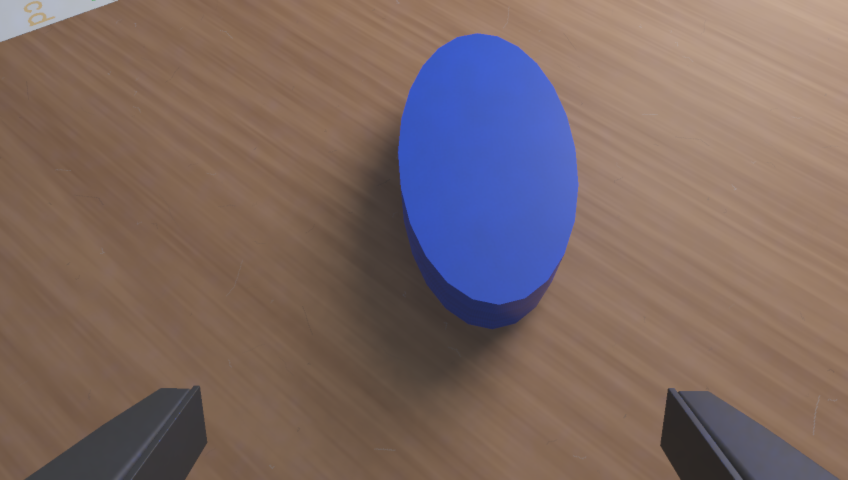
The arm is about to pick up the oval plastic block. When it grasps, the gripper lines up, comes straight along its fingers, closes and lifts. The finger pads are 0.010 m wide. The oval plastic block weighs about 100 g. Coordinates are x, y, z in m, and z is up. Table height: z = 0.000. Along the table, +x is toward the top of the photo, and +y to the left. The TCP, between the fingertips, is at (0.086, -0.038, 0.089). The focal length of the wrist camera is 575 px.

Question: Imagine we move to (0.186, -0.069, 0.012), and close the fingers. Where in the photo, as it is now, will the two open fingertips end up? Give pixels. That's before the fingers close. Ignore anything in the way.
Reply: (418, 170) and (619, 170)

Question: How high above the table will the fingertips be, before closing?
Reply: 0.012 m

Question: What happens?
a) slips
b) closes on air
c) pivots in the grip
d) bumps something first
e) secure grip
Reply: d

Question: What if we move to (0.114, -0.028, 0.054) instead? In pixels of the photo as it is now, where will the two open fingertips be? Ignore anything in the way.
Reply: (238, 320) and (544, 321)

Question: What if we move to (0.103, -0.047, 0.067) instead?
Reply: (304, 349) and (656, 350)

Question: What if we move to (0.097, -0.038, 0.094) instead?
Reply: (206, 334) and (660, 336)
